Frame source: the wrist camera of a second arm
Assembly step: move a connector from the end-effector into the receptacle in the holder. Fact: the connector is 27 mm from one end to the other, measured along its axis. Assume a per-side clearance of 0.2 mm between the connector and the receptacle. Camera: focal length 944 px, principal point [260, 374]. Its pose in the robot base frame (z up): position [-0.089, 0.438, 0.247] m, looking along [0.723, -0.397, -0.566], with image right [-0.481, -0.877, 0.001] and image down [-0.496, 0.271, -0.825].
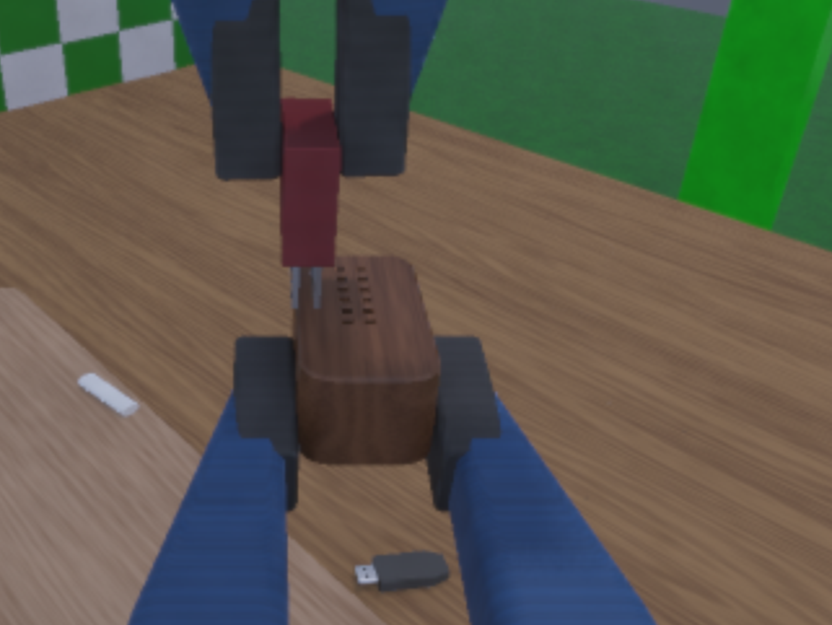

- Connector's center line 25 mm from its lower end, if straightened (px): [307, 134]
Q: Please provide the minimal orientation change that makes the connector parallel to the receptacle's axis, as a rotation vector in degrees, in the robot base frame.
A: [0, 0, 0]
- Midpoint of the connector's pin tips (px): [303, 280]
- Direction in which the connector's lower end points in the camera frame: [-0.01, 0.82, 0.57]
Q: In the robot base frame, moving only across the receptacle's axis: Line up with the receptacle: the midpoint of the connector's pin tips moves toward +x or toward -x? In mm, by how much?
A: -x, 6.5 mm
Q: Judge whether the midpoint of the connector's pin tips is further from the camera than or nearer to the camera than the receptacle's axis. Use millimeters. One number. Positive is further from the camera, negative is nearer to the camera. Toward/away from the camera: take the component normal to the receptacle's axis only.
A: 2.1
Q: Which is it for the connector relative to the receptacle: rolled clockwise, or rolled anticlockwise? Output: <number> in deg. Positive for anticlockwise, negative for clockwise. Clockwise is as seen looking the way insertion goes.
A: 0
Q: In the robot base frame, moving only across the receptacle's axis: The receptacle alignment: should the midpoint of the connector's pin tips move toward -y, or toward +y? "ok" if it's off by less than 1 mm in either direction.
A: -y
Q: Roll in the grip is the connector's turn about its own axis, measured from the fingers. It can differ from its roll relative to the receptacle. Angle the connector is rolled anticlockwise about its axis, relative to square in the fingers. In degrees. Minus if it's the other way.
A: 0
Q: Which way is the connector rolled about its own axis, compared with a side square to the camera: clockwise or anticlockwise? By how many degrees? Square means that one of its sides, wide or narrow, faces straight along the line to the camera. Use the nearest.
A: Anticlockwise, 3 degrees
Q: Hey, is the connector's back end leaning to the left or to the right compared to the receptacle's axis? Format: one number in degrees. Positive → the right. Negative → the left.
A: 1
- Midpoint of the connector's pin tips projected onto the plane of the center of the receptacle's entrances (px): [303, 285]
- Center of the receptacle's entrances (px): [354, 294]
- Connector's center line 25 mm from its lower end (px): [309, 135]
